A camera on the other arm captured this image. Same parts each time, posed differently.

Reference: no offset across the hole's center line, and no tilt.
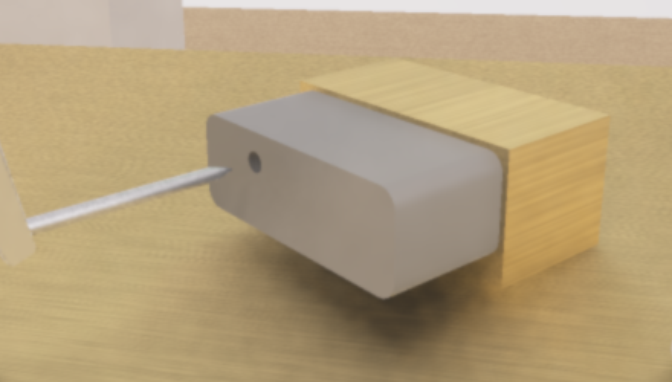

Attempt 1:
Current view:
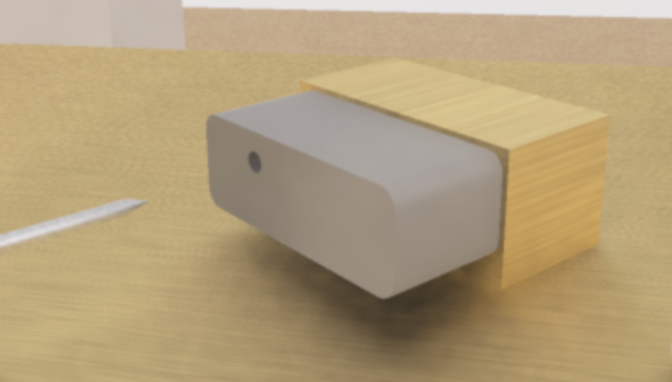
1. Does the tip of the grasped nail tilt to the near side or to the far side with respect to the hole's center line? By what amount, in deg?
0°

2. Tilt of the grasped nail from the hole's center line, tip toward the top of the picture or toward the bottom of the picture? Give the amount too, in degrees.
0°
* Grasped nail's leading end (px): (147, 201)
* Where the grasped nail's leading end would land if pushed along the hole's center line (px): (251, 170)

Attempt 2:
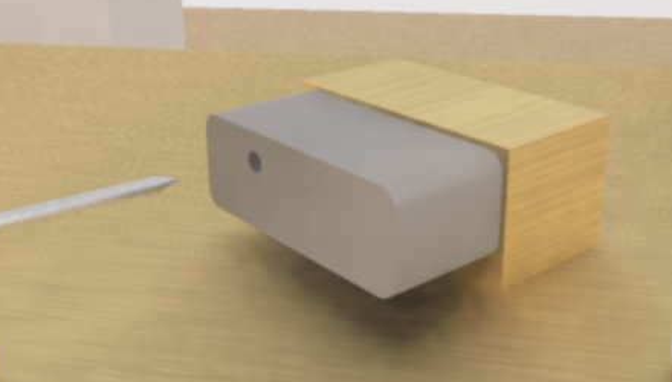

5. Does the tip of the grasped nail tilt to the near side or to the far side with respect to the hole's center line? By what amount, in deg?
5° to the far side

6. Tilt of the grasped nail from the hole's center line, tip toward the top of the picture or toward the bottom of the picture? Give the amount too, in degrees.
2° down
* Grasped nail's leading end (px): (177, 179)
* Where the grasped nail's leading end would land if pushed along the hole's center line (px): (254, 157)

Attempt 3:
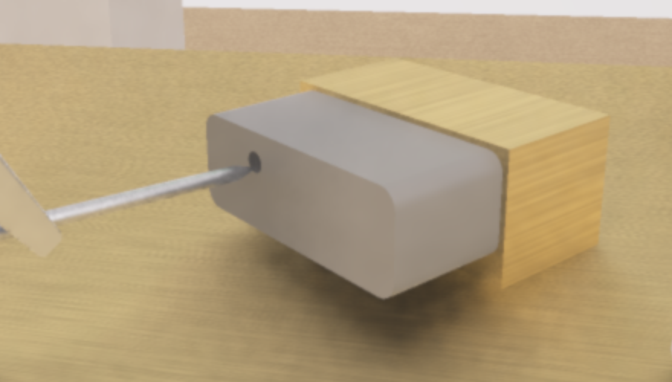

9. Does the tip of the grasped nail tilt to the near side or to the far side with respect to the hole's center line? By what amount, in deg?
1° to the far side

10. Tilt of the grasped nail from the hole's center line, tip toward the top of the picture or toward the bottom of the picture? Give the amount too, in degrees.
2° down
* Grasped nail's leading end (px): (254, 168)
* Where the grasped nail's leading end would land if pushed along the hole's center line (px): (255, 168)

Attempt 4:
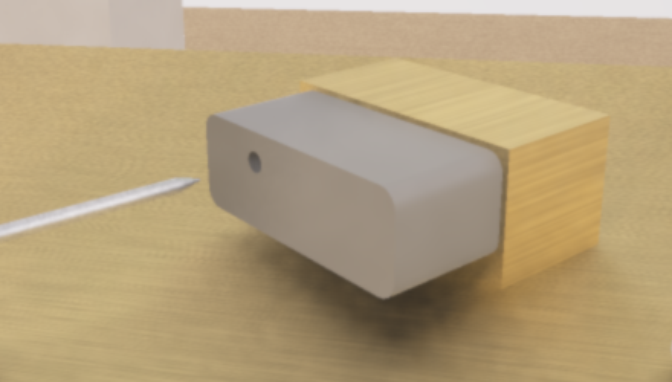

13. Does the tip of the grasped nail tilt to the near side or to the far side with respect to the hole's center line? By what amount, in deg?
6° to the near side
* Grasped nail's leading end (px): (199, 179)
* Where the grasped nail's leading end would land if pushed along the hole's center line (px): (248, 165)

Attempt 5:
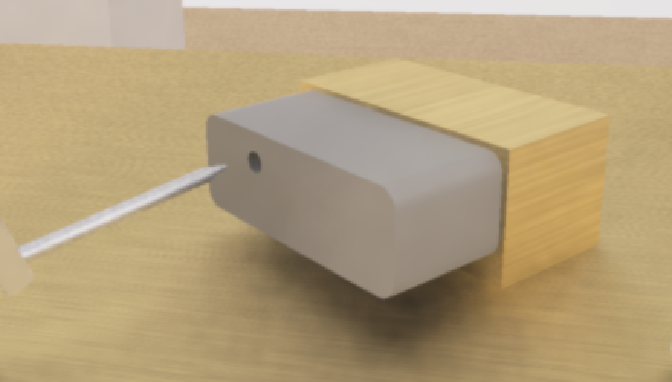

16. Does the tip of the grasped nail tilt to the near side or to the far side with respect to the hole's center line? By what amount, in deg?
3° to the near side

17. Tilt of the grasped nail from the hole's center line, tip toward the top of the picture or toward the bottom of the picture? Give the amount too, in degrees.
7° up
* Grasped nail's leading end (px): (226, 166)
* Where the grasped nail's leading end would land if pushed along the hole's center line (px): (258, 156)
